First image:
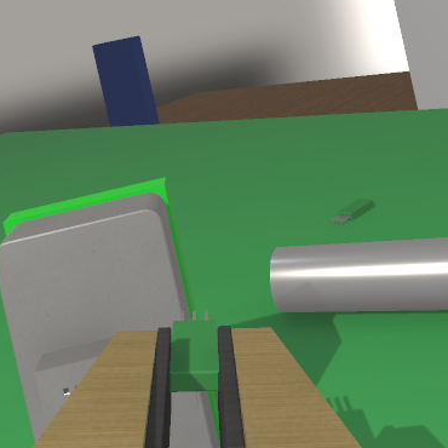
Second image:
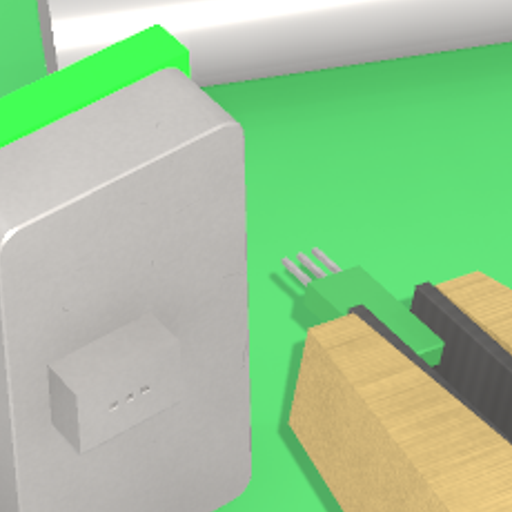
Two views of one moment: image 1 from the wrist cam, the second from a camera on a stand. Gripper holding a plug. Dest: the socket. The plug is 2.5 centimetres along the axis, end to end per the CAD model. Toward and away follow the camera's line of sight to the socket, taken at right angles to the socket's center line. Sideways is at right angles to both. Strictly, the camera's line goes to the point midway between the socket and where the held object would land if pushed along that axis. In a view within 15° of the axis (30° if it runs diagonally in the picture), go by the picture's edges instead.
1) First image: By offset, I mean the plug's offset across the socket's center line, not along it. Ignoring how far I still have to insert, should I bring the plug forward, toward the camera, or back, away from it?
I should bring it back.
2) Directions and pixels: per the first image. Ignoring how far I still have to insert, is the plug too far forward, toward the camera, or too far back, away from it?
It's too far forward.
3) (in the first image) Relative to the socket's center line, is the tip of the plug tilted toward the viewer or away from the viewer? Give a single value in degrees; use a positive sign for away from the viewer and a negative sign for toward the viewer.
0.3
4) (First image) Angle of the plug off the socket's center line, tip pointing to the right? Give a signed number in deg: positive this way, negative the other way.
0.1
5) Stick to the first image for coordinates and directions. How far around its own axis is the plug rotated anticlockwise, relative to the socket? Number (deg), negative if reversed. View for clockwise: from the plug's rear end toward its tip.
-12.5
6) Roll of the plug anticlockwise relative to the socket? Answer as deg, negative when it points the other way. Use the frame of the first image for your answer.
-12.5
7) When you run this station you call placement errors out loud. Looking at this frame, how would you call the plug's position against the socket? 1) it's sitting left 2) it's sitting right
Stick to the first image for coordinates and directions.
2
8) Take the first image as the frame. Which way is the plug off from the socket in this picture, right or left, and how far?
Right, 22 mm
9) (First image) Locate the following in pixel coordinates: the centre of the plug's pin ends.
[194, 312]
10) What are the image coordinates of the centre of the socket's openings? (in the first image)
[78, 388]
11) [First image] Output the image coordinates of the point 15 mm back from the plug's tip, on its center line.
[194, 350]
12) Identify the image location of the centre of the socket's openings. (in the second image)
[130, 397]
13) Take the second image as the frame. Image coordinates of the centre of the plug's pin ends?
[299, 255]
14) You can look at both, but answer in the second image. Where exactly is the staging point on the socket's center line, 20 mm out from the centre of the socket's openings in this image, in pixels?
[220, 488]
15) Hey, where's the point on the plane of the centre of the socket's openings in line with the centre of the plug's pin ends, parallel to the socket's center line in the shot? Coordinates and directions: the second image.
[298, 254]
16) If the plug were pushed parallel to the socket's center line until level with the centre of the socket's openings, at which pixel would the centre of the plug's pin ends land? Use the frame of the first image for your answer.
[194, 312]
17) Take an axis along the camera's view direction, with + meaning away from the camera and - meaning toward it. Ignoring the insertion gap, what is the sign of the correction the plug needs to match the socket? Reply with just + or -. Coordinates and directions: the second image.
-
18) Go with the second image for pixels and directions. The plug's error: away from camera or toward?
Away from the camera.
